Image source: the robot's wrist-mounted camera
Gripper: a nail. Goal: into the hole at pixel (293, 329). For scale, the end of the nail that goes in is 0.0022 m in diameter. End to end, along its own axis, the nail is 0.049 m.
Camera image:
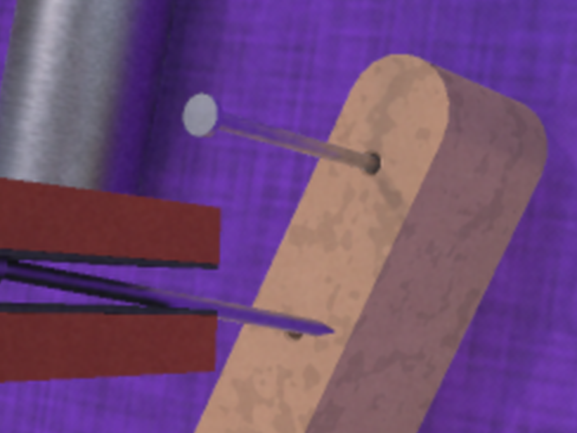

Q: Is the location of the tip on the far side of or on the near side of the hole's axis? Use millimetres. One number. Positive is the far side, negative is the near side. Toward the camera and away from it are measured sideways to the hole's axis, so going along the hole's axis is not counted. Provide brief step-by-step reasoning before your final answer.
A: Tip at (334, 331), hole at (293, 329)
Gap along the axis ≈ 5.4 mm
Pushed straight in, it lands at (359, 333)
Its miss has a component of 65.8 px to the near side
Scale that way ≈ 5.99 px/mm
Offset = 65.8 / 5.99 = 11.0 mm
So: -11.0
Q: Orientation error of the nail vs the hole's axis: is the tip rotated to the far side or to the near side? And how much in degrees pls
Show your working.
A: If it were straight, the nail would be seen about 37° from end-on
It's seen about 44° from end-on
Its rear end leans 44 - 37 = 7° to the far side, so its tip points to the near side
So: Near side, 7 degrees
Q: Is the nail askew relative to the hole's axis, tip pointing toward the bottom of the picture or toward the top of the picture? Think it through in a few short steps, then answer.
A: Tip at (334, 331)
30 mm back along its center line: (143, 295)
If it were straight, that would be at (163, 319)
The difference has a component of 22.2 px toward the top of the picture
At about 9.04 px/mm, that's 22.2 / 9.04 = 2.5 mm
Its rear end leans asin(2.5 / 30) = 5° that way, so its tip points toward the bottom of the picture
So: Down
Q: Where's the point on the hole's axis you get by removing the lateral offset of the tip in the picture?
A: (267, 327)
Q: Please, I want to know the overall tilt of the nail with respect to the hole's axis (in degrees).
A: 8 degrees
